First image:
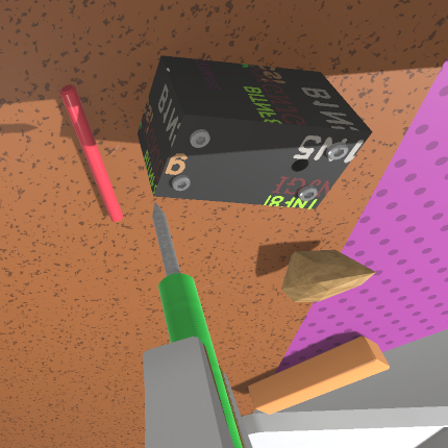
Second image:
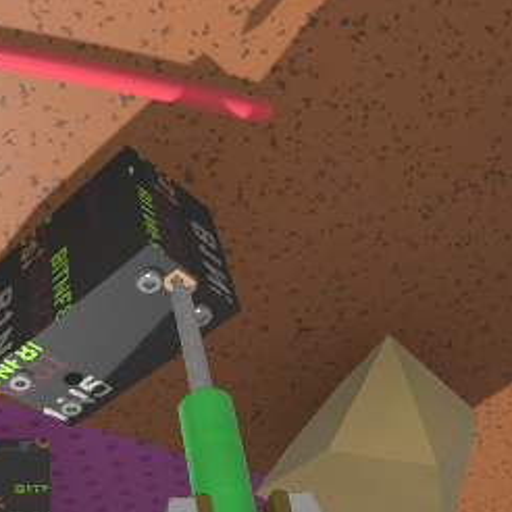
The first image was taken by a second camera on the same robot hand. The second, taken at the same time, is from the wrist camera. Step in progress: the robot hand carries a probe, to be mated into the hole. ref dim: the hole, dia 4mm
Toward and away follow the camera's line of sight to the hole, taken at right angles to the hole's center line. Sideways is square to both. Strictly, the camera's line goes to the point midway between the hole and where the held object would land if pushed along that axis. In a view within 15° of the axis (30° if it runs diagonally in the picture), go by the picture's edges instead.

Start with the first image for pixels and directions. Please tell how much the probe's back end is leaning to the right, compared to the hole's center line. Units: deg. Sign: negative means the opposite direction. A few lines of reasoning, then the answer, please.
Tip at [155, 203]
30 mm back along its center line: [180, 303]
If it were straight, that would be at [180, 303]
The difference has a component of 0.0 px to the left
At about 5.05 px/mm, that's 0.0 / 5.05 = 0.0 mm
Its back end leans asin(0.0 / 30) = 0° that way
Final answer: 0

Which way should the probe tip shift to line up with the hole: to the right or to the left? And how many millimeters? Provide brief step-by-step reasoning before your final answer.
Tip at [155, 203], hole at [299, 165]
Gap along the axis ≈ 6.4 mm
Pushed straight in, it lands at [151, 186]
Its miss has a component of 145.0 px to the left
Scale that way ≈ 4.36 px/mm
Offset = 145.0 / 4.36 = 33.3 mm
Final answer: 33.3 mm right

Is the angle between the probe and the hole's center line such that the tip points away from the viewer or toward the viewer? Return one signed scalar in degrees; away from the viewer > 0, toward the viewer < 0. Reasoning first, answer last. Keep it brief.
Tip at [155, 203]
30 mm back along its center line: [180, 303]
If it were straight, that would be at [180, 303]
The difference has a component of 0.0 px away from the viewer
At about 2.99 px/mm, that's 0.0 / 2.99 = 0.0 mm
Its back end leans asin(0.0 / 30) = 0° that way
Final answer: 0
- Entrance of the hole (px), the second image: [73, 378]
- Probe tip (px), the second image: [176, 275]
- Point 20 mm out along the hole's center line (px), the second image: [79, 467]
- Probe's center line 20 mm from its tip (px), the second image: [198, 375]
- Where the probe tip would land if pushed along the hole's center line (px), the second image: [169, 248]
